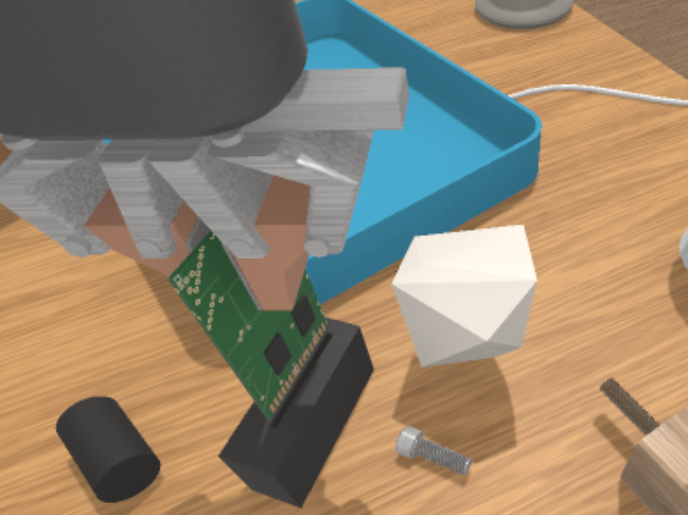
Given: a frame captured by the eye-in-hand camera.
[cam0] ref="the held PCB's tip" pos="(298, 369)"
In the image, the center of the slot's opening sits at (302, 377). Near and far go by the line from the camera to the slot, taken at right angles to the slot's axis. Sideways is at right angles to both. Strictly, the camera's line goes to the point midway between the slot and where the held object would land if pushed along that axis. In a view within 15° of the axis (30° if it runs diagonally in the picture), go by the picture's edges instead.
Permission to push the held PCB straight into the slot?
Yes. It's lined up and straight, so guide it straight in.
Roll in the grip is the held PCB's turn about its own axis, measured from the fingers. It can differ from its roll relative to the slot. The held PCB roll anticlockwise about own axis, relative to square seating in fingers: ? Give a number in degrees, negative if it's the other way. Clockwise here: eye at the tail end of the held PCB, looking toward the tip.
-17
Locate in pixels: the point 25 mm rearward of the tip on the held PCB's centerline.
(272, 318)
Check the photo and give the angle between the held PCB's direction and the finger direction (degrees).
1 degree
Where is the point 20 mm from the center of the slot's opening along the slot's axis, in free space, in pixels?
(282, 339)
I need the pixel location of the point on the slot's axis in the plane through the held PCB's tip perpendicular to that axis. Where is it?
(298, 369)
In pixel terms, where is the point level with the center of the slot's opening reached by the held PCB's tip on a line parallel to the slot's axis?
(303, 377)
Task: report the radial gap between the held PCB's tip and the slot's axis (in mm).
0.1 mm
